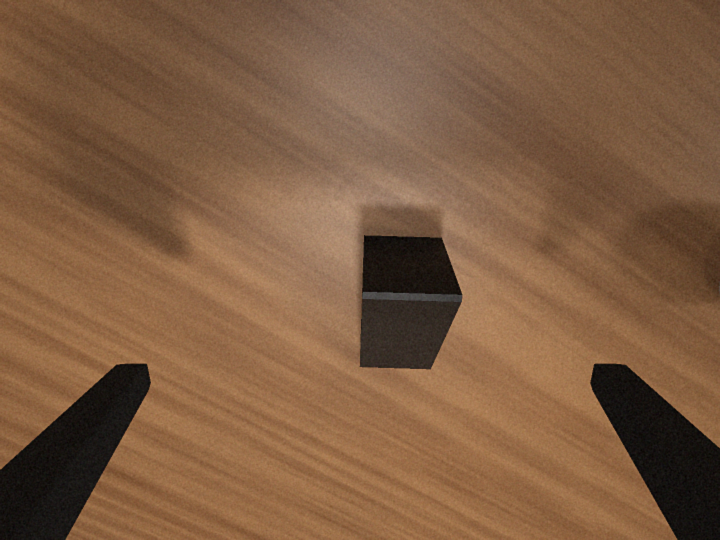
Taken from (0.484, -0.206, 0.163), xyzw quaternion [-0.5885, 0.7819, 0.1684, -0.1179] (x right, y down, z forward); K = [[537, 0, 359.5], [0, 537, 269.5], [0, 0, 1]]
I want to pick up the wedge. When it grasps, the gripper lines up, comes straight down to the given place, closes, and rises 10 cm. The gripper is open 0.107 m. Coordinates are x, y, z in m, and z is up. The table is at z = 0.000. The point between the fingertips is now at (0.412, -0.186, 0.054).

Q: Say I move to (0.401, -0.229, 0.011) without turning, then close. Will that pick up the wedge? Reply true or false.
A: true
